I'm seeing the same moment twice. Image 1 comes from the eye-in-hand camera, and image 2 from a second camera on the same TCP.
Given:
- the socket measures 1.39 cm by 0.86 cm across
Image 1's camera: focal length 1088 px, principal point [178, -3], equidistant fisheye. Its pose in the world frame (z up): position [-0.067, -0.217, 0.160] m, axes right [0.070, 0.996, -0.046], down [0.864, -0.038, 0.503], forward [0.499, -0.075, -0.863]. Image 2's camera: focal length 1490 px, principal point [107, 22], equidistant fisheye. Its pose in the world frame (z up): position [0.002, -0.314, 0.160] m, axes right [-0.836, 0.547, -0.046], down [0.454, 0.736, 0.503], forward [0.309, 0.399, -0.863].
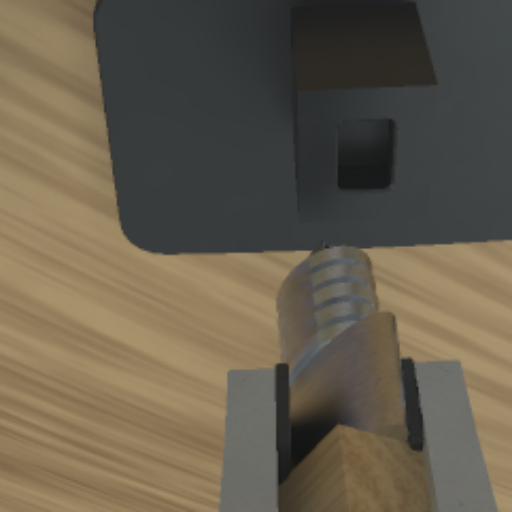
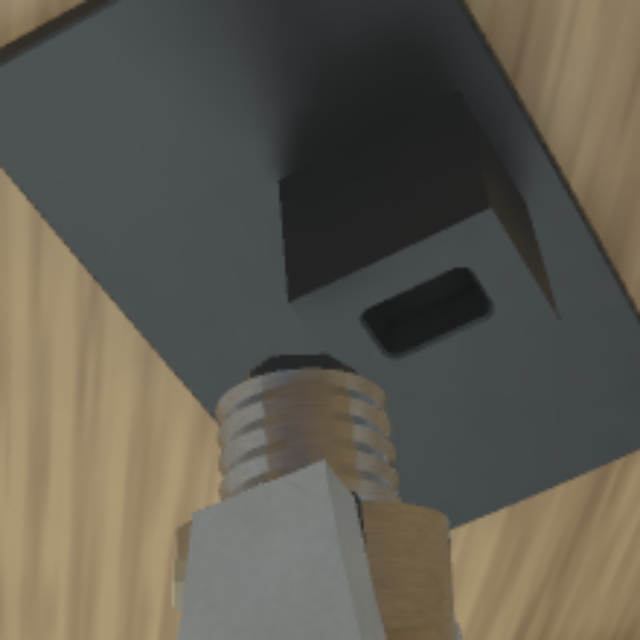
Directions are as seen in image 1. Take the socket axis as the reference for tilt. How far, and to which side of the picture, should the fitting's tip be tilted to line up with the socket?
2° to the right
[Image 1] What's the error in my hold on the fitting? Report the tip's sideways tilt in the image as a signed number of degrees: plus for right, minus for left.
-2°
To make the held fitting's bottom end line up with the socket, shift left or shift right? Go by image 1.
right
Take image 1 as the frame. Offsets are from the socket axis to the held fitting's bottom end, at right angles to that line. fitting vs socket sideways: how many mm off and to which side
8.8 mm, left
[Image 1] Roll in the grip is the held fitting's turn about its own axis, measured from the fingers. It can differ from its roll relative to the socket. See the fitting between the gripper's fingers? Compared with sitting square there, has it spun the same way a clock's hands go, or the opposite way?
It has spun the same way as a clock's hands, by 30°.
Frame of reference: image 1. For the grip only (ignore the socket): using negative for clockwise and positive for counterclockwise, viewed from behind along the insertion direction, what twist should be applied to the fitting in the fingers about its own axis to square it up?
30°
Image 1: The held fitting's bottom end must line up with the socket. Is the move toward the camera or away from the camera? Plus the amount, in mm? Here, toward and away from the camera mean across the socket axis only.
toward, 13.0 mm
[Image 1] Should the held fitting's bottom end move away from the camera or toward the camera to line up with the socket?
toward
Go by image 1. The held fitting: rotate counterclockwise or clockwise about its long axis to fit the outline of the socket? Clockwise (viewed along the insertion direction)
counterclockwise
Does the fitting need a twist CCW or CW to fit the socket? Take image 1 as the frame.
It needs a 30° twist CCW.
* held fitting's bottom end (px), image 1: [319, 258]
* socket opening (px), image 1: [365, 157]
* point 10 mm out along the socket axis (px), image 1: [372, 199]
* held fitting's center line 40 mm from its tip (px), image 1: [346, 467]
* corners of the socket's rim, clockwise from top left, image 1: [338, 122], [395, 120], [391, 190], [337, 192]
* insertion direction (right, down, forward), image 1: [0.05, -0.50, 0.86]
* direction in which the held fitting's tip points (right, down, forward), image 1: [0.01, -0.50, 0.86]
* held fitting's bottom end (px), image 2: [297, 367]
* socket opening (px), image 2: [427, 314]
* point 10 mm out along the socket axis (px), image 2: [438, 372]
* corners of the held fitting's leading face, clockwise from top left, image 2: [267, 356], [328, 353], [327, 377], [267, 379]
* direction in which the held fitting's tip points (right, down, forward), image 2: [0.03, -0.53, 0.85]
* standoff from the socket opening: 7.7 mm
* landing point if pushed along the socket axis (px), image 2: [294, 322]
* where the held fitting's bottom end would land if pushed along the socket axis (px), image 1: [317, 226]
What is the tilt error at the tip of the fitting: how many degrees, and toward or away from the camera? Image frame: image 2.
2° toward the camera
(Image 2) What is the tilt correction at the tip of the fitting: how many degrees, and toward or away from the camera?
2° away from the camera
